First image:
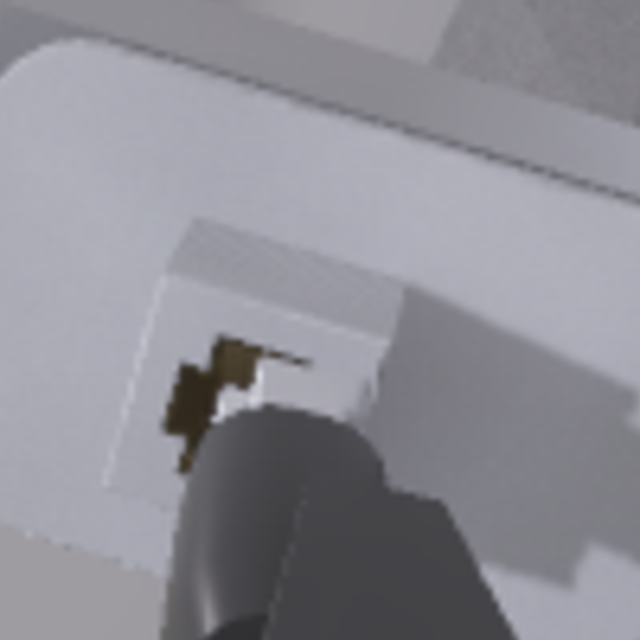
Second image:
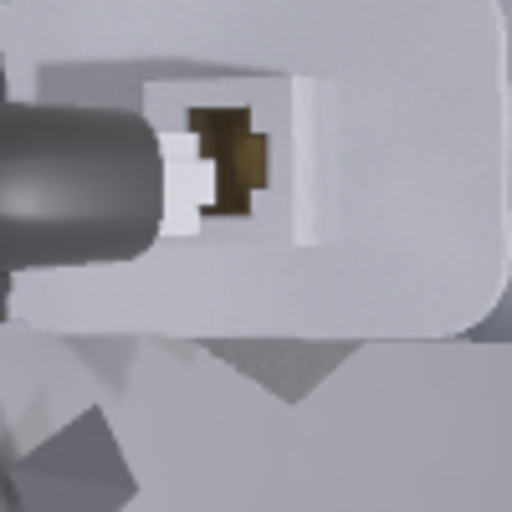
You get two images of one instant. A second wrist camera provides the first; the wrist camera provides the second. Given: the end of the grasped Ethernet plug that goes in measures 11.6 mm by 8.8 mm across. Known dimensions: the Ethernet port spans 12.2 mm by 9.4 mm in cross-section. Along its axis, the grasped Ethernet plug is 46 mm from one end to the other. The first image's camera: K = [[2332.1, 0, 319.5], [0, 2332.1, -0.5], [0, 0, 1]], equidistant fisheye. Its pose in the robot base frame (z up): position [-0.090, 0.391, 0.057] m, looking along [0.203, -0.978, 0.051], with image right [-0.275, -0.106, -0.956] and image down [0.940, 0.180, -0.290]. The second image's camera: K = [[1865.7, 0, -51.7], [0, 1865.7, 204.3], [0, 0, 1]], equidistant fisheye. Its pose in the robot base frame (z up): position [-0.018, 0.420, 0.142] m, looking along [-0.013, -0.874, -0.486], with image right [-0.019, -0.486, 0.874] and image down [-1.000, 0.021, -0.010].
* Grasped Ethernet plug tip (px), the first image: (283, 430)
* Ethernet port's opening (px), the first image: (243, 419)
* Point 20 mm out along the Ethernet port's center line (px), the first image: (206, 512)
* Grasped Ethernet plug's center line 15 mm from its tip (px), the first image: (280, 508)
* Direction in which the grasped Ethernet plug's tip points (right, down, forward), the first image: [0.00, -0.22, 0.98]
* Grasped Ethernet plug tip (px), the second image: (174, 184)
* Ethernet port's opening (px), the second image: (218, 162)
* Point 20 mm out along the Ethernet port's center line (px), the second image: (154, 162)
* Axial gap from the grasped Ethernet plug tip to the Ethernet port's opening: 5.8 mm
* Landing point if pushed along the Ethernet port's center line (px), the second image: (192, 183)
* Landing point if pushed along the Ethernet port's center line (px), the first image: (291, 405)
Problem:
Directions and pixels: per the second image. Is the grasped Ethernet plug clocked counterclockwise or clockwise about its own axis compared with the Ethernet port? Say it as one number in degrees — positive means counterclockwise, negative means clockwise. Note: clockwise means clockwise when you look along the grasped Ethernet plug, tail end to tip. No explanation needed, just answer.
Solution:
0
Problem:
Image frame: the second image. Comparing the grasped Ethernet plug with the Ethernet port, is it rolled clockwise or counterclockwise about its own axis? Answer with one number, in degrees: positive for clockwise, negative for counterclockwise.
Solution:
0
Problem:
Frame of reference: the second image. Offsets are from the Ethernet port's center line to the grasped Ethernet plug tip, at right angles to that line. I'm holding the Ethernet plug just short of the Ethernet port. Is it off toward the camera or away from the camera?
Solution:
It's off away from the camera.
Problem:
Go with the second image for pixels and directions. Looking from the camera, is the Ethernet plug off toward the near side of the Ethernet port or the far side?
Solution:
Far side
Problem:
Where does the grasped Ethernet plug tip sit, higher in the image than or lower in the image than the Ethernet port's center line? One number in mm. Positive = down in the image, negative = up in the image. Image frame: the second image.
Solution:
2.5
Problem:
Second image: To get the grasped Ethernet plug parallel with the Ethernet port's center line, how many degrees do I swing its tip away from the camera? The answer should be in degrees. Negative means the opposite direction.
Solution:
6
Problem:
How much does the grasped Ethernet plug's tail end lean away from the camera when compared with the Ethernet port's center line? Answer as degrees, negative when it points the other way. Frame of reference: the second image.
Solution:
6
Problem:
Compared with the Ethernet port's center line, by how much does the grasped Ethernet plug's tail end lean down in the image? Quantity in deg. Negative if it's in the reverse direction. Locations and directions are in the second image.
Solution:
0
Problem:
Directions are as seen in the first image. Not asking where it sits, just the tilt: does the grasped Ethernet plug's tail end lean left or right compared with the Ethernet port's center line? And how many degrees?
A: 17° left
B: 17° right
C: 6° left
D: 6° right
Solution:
D
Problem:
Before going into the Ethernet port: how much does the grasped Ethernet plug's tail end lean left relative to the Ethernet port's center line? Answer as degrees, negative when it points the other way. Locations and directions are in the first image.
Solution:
-6
